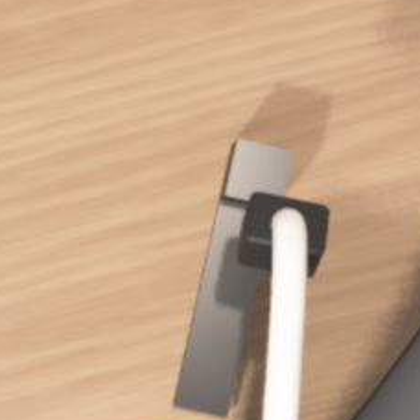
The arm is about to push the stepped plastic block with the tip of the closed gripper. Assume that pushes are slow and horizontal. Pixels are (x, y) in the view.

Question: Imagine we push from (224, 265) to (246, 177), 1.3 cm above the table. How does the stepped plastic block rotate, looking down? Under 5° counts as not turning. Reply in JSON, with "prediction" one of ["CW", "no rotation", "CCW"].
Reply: {"prediction": "no rotation"}
